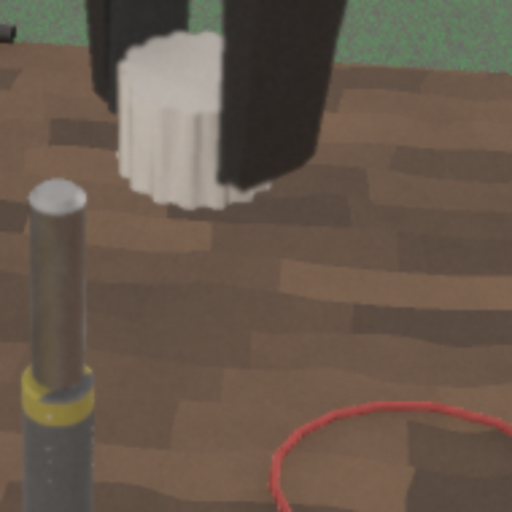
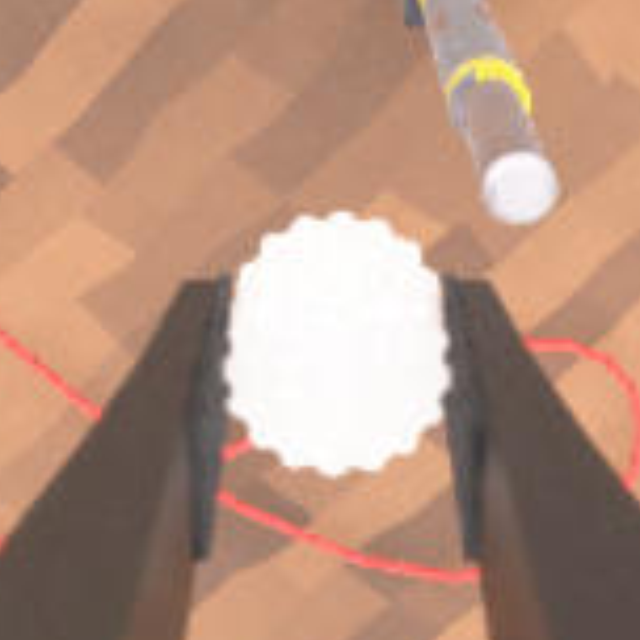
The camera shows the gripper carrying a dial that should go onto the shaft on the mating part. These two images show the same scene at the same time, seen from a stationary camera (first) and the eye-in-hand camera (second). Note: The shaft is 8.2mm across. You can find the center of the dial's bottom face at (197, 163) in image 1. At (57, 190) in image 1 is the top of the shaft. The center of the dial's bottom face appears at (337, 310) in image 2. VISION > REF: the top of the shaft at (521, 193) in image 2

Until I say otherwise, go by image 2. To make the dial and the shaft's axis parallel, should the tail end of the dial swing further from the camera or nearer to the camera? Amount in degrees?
0.7° further
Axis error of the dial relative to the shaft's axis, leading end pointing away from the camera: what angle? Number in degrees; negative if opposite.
0.7
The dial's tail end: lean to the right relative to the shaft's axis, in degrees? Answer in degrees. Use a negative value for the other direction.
-0.1
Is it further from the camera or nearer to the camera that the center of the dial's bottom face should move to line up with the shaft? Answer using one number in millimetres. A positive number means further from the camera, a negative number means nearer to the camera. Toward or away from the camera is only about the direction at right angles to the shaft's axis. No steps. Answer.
-5
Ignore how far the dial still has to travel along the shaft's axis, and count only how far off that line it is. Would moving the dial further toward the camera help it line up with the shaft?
Yes
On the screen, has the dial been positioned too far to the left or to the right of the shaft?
It has been positioned too far to the left.
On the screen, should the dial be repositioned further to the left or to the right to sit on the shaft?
It should be repositioned further to the right.
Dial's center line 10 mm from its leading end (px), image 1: (199, 99)
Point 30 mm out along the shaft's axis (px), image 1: (57, 3)
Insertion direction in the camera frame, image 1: [0.00, 0.91, 0.42]
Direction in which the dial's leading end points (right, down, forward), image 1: [0.01, 0.90, 0.43]
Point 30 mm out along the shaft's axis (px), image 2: (563, 311)
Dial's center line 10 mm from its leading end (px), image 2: (337, 353)
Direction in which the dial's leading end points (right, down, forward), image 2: [0.01, -0.32, 0.95]
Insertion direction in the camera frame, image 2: [0.00, -0.33, 0.94]
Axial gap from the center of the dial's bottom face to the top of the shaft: 11 mm
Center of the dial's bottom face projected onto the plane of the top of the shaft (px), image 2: (338, 266)
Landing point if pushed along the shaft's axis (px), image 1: (194, 234)
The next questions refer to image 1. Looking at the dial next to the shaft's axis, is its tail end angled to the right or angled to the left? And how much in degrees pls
0.3° left
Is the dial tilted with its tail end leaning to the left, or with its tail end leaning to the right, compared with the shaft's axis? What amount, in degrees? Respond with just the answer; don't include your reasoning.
0.3° left
